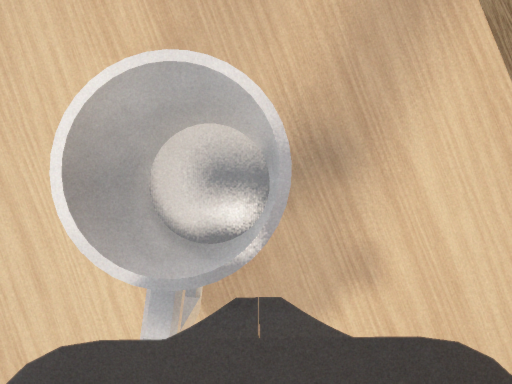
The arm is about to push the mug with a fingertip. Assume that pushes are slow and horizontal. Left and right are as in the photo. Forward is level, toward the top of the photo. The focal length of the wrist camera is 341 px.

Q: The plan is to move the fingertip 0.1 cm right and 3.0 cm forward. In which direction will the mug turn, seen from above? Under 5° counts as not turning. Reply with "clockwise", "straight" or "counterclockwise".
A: counterclockwise
